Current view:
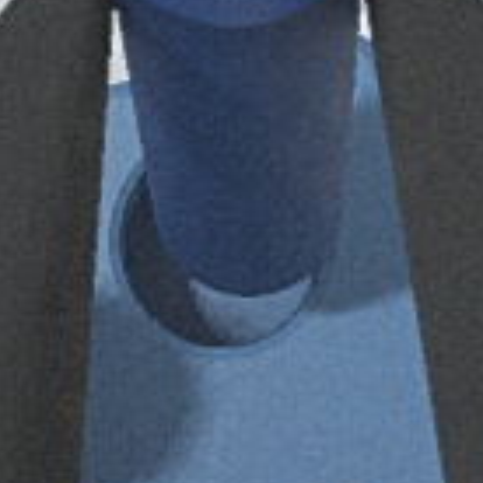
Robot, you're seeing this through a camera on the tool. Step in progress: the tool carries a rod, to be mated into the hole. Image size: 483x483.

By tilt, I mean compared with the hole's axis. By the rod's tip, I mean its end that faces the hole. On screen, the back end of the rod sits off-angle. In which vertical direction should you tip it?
Down
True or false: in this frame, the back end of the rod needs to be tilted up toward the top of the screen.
False
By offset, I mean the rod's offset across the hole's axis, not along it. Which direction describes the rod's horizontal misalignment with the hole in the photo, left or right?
Right
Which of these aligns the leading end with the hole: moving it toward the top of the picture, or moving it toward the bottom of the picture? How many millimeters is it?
Down, 2.5 mm
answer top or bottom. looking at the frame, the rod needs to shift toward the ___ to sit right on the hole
bottom
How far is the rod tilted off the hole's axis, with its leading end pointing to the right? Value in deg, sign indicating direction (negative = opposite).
+1
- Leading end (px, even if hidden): (248, 202)
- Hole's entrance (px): (222, 239)
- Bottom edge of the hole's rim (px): (222, 349)
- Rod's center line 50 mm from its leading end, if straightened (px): (260, 171)
